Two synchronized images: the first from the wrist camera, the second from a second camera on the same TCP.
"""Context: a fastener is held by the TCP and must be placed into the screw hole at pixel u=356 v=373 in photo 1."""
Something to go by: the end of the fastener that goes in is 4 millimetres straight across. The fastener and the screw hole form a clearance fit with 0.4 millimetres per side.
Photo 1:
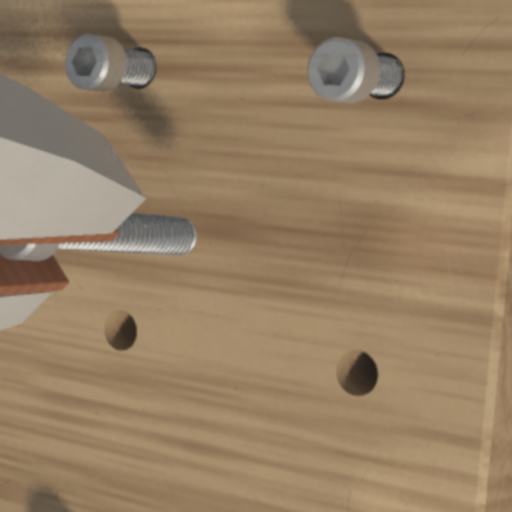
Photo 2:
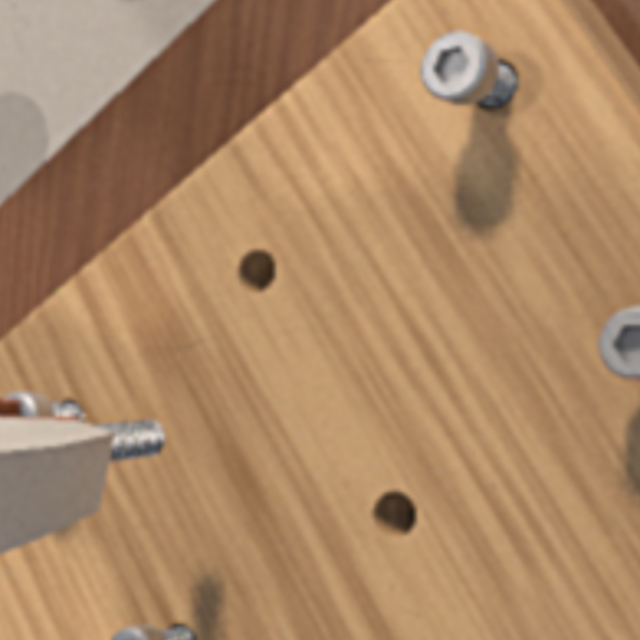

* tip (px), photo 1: [181, 236]
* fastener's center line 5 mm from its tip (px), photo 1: [152, 234]
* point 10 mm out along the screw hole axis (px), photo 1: [308, 382]
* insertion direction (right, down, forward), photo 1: [0.66, -0.03, 0.75]
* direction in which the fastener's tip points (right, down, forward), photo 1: [0.67, 0.03, 0.74]
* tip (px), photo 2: [150, 438]
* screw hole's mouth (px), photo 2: [256, 270]
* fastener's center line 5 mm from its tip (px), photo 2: [121, 441]
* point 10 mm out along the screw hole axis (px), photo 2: [208, 263]
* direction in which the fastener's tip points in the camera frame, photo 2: [0.68, -0.08, 0.73]
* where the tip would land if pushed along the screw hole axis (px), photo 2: [223, 436]
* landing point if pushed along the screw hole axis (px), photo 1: [256, 233]

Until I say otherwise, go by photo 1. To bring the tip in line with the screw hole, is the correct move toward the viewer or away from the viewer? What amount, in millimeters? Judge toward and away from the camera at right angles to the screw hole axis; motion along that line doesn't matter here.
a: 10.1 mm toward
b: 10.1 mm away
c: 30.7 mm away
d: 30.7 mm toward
a

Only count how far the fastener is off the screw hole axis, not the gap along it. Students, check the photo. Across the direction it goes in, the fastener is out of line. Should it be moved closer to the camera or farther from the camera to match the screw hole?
Closer

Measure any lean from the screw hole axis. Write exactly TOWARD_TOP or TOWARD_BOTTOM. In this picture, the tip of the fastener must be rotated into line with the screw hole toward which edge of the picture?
TOWARD_TOP

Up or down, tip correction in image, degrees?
Up 3°

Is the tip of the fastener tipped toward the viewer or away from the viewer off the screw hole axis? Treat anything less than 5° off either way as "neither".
neither

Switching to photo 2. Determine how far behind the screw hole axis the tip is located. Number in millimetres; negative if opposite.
2.6

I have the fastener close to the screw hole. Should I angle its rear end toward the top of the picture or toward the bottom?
Top

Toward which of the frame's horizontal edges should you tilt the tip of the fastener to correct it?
Toward the bottom edge
